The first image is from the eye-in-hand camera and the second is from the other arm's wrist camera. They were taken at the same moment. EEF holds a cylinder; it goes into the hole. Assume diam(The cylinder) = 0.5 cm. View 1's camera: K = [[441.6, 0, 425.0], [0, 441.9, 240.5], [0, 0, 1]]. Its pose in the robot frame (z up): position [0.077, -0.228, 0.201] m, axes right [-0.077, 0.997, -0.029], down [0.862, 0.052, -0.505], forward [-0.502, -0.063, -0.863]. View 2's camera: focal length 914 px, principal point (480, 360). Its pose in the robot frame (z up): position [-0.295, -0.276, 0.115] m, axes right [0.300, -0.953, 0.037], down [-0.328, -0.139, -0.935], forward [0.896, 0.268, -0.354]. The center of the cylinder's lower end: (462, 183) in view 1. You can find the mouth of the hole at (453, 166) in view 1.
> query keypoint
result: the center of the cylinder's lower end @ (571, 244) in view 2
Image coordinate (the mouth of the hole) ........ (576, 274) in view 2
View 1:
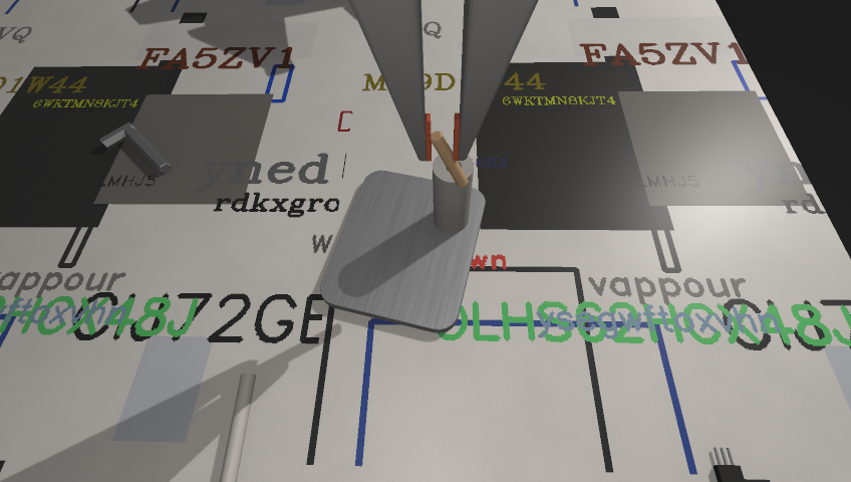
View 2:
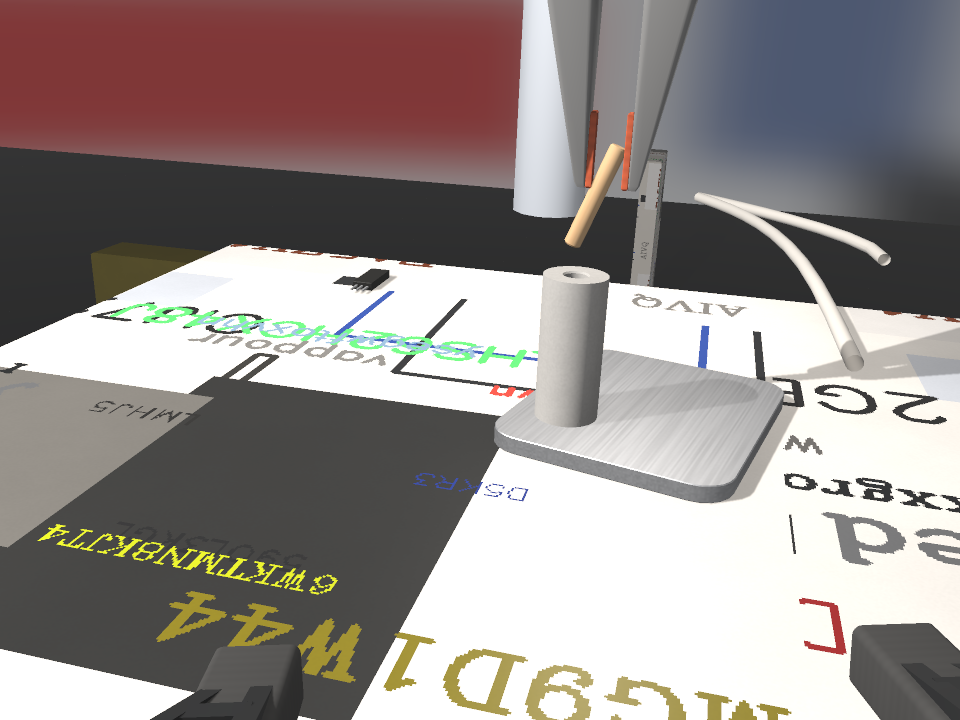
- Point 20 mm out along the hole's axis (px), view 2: (581, 203)
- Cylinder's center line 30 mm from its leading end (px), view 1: (436, 136)

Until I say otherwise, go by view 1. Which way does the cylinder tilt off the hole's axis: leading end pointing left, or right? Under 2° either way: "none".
Right

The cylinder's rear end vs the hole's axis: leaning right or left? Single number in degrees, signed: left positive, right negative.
21
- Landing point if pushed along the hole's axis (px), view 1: (462, 190)

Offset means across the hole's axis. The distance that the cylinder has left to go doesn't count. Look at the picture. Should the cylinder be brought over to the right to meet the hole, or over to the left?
left

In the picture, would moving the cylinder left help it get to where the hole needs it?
Yes
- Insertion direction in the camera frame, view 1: [0.03, 0.50, 0.86]
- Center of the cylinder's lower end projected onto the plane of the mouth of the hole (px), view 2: (570, 261)

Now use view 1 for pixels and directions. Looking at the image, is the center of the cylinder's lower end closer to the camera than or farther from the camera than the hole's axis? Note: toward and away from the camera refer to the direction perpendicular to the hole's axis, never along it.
Closer

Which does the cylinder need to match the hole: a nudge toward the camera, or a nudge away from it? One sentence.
It needs a nudge away from the camera.
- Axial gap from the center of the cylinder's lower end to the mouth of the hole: 5 mm
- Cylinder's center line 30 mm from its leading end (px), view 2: (618, 149)
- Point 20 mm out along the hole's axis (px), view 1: (454, 133)
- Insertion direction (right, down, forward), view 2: [-0.04, 0.93, 0.35]
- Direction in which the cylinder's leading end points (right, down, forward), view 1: [0.39, 0.46, 0.80]

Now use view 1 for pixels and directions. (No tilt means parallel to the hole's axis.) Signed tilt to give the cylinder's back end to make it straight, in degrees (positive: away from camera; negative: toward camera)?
+2°

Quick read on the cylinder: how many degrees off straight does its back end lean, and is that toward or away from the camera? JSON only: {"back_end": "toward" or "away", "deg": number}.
{"back_end": "toward", "deg": 2}

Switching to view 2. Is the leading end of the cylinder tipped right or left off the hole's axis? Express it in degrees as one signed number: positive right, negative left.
-21

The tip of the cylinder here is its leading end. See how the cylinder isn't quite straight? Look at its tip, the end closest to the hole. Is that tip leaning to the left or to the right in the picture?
Left
